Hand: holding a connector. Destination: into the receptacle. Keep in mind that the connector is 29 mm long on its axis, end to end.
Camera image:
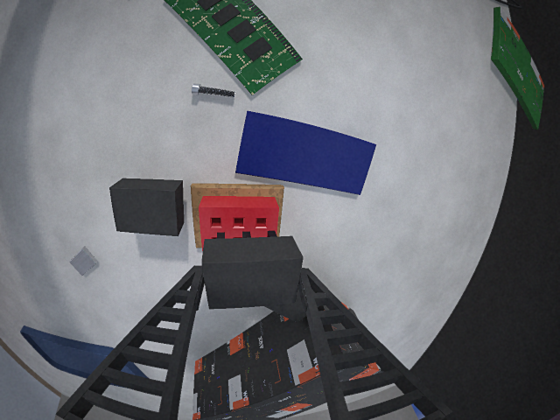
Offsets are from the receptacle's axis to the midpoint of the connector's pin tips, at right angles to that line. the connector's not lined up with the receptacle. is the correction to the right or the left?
to the left
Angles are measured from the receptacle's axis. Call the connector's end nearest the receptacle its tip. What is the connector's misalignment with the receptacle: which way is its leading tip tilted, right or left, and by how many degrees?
Left, 3 degrees
